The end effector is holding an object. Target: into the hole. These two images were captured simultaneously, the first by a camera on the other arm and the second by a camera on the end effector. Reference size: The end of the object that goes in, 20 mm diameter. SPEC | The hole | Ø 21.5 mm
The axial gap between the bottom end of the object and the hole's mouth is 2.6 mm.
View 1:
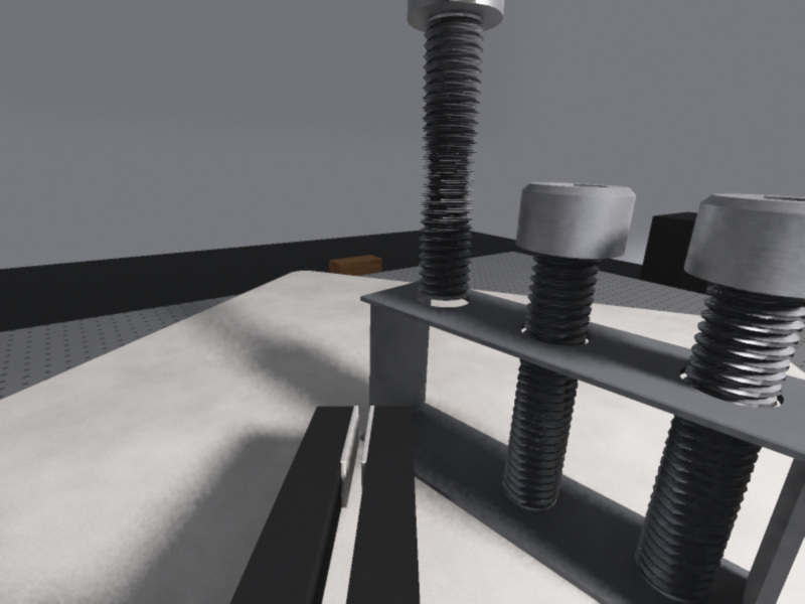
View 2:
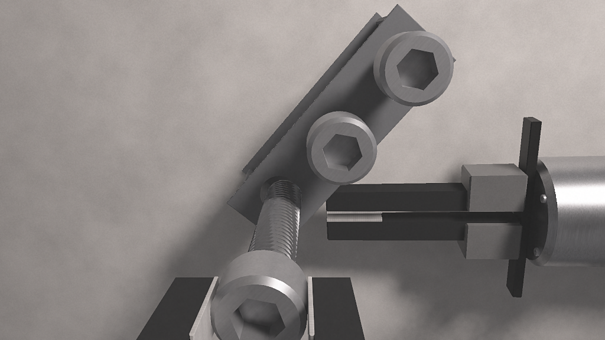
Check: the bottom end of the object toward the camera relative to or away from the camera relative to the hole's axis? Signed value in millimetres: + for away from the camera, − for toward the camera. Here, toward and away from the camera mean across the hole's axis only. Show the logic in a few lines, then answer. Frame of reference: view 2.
View 2: leading end at (284, 195), hole at (279, 194)
View 1: leading end at (443, 294), hole at (442, 298)
Let g be the gap along the axis, d the offset away from view 2's camera, and s the offset to the right in view 2
s ≈ 3.0 mm
In view 2 it looks 0.3 mm out along the axis: 0.34 g + 0.94 d - 0.02 s = 0.3
In view 1 it looks 1.5 mm out along the axis: 0.95 g + 0.03 d - 0.3 s = 1.5
Solving: g = 2.5 mm, d = -0.5 mm
So: -0.5
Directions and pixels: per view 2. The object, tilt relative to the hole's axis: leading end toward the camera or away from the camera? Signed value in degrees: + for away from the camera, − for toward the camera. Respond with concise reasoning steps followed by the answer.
If it were straight, the object would be seen about 20° from end-on
It's seen about 21° from end-on
Its back end leans 21 - 20 = 1° away from the camera, so its leading end points toward the camera
So: -1
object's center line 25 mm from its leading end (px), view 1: (446, 229)
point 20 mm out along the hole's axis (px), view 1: (445, 248)
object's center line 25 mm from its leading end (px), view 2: (280, 213)
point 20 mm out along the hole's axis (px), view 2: (277, 207)
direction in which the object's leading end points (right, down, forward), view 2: [0.04, -0.30, 0.95]
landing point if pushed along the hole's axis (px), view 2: (284, 194)
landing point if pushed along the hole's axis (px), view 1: (442, 300)
